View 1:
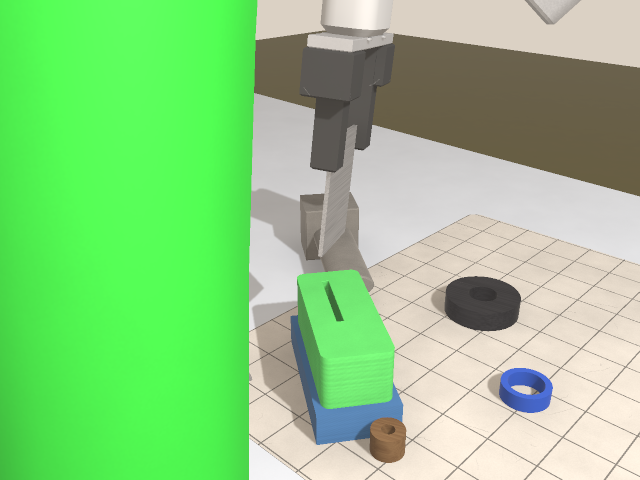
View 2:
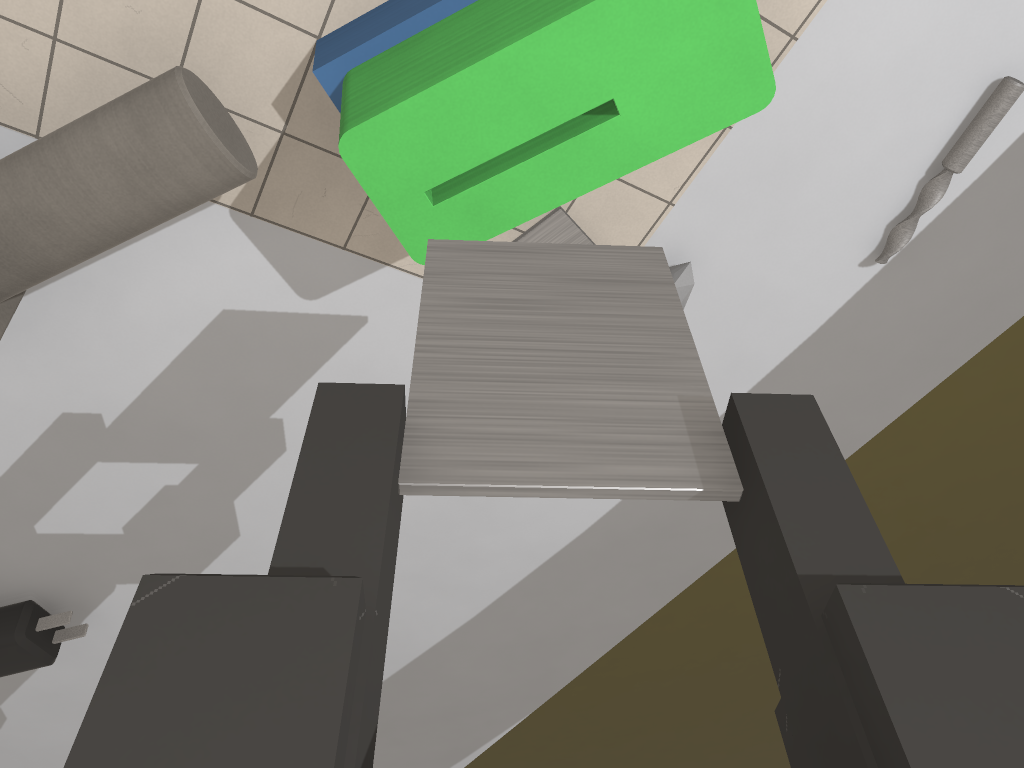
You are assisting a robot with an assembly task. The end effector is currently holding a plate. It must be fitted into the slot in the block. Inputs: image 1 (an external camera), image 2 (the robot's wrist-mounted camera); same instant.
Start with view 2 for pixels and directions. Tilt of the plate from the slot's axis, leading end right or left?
Right
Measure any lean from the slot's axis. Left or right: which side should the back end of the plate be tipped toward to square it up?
Right
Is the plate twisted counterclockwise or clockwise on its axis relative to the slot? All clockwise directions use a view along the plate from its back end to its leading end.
Clockwise
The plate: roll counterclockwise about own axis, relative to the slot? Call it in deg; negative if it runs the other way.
-28
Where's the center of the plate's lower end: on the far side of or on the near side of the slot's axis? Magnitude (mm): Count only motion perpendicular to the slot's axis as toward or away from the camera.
0 mm
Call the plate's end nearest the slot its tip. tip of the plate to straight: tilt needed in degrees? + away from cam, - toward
-6°
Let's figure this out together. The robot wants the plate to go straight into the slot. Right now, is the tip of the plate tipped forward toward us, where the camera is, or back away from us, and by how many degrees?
Back away from us, 6 degrees.
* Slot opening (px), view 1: [332, 300]
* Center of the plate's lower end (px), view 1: [332, 243]
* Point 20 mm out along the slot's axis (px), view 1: [332, 272]
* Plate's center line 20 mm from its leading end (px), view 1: [335, 212]
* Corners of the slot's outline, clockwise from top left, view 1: [321, 281], [328, 280], [343, 320], [336, 321]
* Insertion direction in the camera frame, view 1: [0.01, 0.90, 0.43]
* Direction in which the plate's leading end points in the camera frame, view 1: [-0.09, 0.93, 0.36]
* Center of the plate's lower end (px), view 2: [545, 247]
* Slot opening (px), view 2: [520, 154]
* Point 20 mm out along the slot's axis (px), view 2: [531, 197]
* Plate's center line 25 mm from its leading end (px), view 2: [552, 315]
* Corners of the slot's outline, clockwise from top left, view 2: [424, 192], [613, 99], [619, 115], [433, 206]
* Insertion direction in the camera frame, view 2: [-0.12, -0.68, 0.72]
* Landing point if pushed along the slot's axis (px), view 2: [520, 155]
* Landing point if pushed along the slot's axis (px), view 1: [332, 300]
